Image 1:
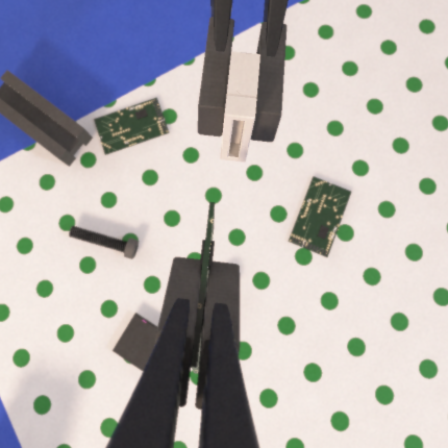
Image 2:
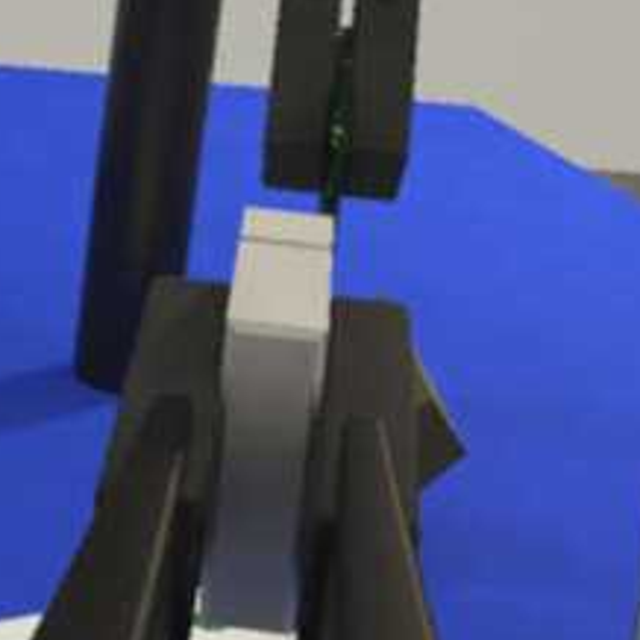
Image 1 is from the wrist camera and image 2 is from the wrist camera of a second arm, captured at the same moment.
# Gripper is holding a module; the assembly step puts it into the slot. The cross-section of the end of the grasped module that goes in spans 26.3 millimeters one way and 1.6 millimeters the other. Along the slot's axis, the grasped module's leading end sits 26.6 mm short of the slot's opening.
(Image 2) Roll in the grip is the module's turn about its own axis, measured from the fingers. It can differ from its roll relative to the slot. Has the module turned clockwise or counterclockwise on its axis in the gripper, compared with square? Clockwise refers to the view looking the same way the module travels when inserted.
Counterclockwise
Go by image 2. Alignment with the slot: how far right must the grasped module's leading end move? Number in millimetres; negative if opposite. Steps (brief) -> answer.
Tip at [327, 246], slot at [274, 351]
Gap along the axis ≈ 26.6 mm
Pushed straight in, it lands at [321, 361]
Its miss has a component of 47.8 px right
Scale that way ≈ 9.22 px/mm
Offset = 47.8 / 9.22 = 5.2 mm
So: -5.2
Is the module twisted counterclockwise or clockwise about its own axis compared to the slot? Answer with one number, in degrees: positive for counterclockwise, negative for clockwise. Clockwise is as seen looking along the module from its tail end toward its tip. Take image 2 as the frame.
1
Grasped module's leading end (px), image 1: [211, 215]
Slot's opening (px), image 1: [235, 140]
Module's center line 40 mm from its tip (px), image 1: [197, 350]
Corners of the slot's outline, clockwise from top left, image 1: [233, 120], [244, 121], [238, 158], [228, 157]
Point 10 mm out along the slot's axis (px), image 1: [233, 168]
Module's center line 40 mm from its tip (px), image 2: [334, 121]
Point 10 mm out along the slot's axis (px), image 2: [279, 305]
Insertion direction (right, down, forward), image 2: [-0.07, 0.30, -0.95]
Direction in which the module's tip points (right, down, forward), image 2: [-0.07, 0.30, -0.95]
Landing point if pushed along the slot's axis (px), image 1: [220, 139]
